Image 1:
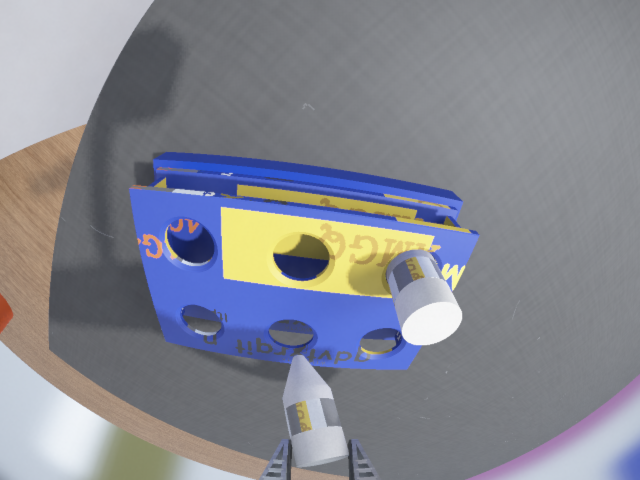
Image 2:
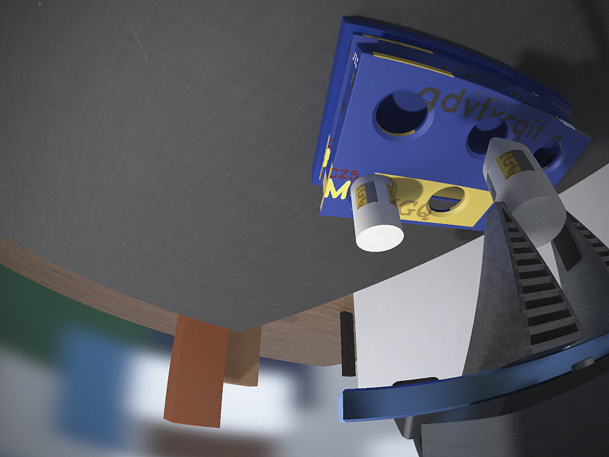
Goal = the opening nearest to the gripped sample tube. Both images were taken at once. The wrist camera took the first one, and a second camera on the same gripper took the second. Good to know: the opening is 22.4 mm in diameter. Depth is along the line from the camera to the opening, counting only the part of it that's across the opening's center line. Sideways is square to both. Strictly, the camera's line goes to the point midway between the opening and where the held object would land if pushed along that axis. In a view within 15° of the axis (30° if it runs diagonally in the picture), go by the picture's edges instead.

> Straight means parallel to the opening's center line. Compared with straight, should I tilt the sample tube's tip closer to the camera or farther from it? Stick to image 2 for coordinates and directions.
Closer to the camera.
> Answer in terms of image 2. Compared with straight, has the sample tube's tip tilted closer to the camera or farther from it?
Farther from the camera.
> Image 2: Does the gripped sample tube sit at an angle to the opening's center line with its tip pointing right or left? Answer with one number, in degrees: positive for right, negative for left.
1
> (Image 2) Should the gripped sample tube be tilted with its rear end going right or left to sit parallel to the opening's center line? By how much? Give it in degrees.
1° right
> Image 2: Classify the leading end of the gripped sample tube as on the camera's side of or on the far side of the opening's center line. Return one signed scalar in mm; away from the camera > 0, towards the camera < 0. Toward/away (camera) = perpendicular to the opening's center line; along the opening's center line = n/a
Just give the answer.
-6.0
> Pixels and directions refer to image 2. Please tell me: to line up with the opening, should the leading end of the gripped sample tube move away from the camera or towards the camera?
away
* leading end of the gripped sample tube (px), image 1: (298, 357)
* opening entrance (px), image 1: (290, 337)
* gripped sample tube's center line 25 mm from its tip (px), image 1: (309, 406)
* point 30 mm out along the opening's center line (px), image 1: (285, 391)
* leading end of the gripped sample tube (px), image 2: (495, 142)
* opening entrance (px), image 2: (490, 139)
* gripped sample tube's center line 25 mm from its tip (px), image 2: (513, 175)
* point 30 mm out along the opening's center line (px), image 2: (518, 186)
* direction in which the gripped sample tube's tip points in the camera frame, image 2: [0.24, -0.68, 0.69]
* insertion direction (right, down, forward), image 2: [0.01, -0.81, 0.59]
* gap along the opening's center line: 8.7 mm
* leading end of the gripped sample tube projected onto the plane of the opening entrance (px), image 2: (486, 130)
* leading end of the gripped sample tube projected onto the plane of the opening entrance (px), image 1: (299, 343)
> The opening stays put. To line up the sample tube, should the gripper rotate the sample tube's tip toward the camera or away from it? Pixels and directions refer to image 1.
Rotate the tip 8° away from the camera.
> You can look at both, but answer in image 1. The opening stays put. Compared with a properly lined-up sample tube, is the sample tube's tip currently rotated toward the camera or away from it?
The tip is rotated 8° toward the camera.
